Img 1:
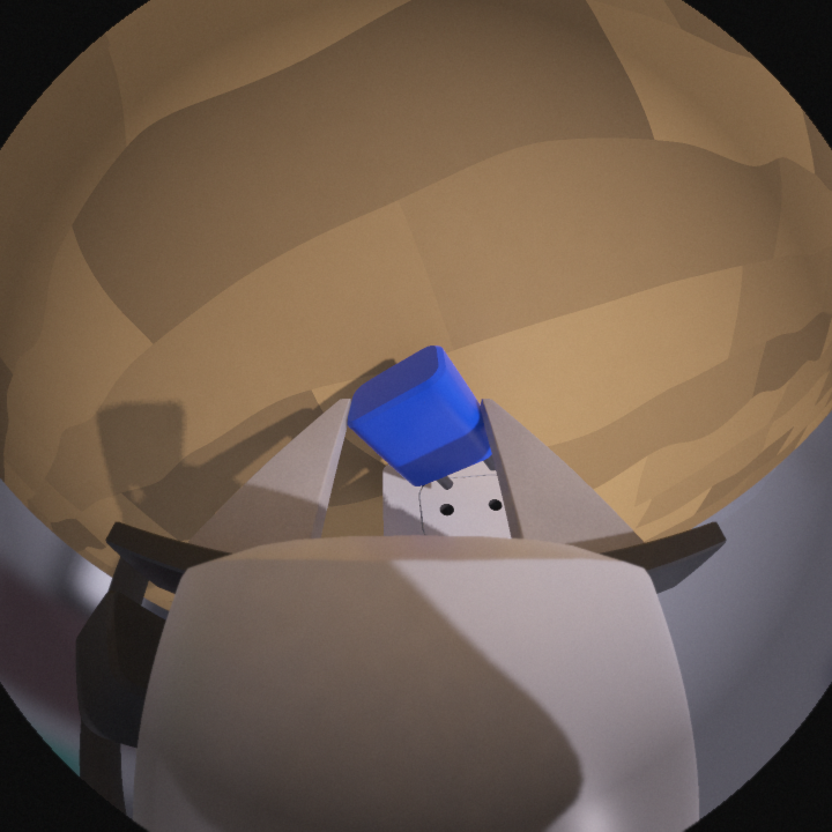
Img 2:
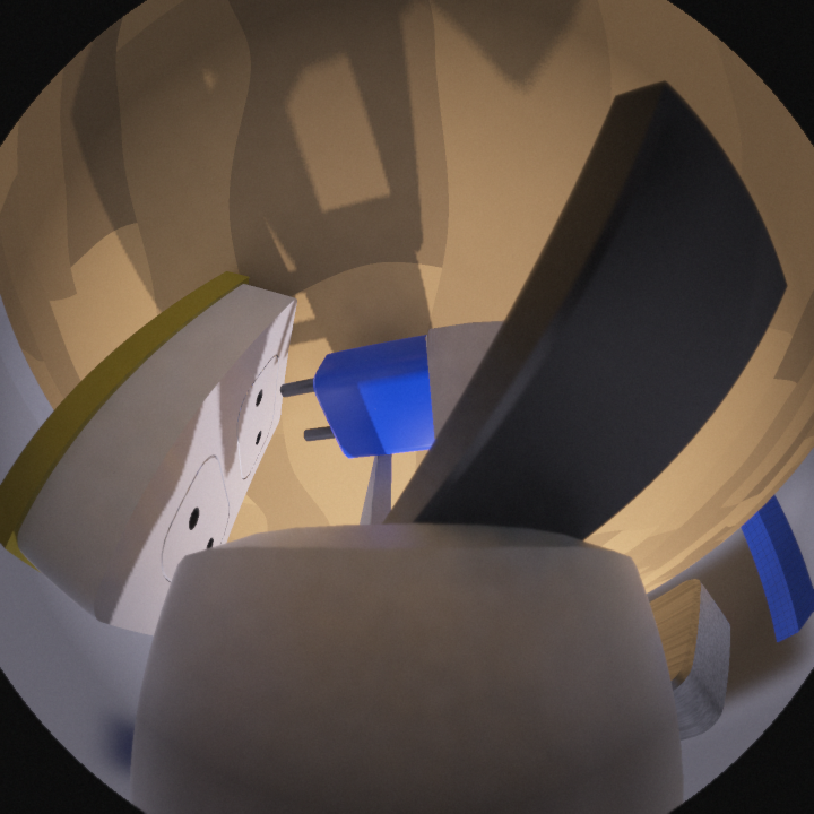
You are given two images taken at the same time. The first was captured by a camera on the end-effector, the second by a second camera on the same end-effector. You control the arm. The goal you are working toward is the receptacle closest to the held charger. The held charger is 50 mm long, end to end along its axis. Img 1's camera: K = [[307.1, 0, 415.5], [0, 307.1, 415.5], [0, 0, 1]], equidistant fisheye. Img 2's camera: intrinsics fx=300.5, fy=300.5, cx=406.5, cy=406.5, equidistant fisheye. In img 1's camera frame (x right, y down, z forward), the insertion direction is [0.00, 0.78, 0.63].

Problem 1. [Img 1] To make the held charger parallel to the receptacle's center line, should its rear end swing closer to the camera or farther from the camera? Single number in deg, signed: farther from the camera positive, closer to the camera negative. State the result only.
12
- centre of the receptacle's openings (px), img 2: [258, 419]
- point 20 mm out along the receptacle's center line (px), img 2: [316, 438]

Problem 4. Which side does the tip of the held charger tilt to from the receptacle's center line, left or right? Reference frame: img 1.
right

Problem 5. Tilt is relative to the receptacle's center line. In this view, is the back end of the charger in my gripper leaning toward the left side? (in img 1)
Yes
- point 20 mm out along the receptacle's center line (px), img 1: [479, 473]
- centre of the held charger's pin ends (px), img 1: [471, 476]
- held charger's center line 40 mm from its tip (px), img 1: [410, 405]

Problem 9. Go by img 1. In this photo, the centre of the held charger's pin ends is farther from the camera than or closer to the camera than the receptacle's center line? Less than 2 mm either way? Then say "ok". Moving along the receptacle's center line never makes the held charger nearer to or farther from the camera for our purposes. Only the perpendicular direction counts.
farther

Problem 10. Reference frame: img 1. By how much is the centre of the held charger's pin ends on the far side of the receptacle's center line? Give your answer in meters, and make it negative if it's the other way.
0.0064
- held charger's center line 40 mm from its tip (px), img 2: [412, 396]

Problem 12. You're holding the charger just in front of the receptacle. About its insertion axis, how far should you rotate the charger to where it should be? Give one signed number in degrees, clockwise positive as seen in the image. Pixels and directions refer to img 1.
-4°

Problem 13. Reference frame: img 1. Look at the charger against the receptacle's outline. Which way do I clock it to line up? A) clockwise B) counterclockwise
B
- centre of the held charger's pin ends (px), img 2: [294, 414]
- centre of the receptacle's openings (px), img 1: [471, 507]
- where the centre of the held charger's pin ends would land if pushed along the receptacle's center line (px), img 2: [266, 405]
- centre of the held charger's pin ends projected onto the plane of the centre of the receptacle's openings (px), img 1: [467, 493]

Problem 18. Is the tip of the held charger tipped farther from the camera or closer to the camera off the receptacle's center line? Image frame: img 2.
farther

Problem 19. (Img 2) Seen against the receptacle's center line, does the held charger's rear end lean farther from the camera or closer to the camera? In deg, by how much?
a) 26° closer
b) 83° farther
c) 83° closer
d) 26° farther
a

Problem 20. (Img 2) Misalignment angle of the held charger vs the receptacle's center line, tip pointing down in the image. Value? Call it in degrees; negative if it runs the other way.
22

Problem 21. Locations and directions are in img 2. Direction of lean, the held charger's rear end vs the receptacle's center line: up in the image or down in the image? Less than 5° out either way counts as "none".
up
